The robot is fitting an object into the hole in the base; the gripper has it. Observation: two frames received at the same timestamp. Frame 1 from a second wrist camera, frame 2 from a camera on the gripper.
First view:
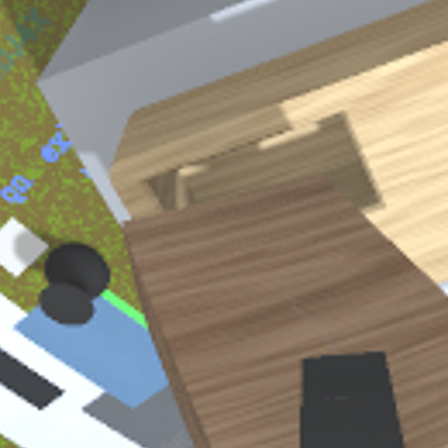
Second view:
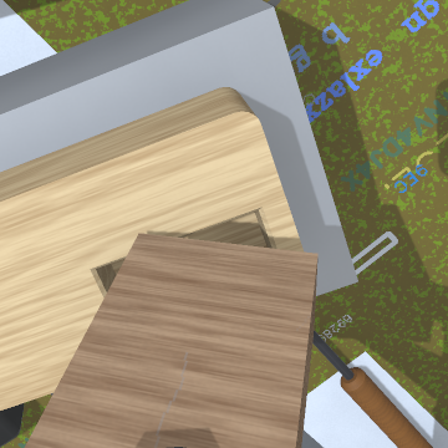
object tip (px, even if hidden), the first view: (228, 241)
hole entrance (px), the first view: (263, 195)
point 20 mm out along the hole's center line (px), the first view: (260, 261)
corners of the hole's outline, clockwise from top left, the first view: (145, 182), (341, 114), (380, 205), (194, 265)
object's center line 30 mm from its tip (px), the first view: (284, 327)
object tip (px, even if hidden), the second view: (226, 276)
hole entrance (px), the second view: (192, 280)
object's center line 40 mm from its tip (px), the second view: (180, 428)
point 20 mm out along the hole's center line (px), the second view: (204, 334)
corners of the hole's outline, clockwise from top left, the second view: (95, 271), (259, 212), (287, 288), (129, 343)
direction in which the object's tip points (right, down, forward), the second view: [0.32, -0.46, 0.83]
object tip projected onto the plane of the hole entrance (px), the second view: (220, 259)
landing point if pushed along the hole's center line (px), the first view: (231, 218)
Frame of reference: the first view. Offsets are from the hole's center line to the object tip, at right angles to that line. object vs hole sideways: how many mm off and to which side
5.8 mm, left
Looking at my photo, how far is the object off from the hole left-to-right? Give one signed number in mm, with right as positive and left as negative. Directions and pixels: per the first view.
-5.8 mm
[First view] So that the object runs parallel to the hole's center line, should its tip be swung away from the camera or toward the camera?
toward
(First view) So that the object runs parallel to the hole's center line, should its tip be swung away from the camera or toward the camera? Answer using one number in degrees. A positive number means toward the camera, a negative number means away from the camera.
+11
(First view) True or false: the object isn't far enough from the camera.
False
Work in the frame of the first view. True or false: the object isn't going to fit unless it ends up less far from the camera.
True
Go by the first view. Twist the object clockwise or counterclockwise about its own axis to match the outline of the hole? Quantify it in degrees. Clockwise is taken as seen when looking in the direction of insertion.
counterclockwise, 17°
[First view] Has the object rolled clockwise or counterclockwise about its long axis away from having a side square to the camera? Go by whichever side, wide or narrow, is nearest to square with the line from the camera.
clockwise
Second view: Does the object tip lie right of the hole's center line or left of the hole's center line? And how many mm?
right, 7.5 mm
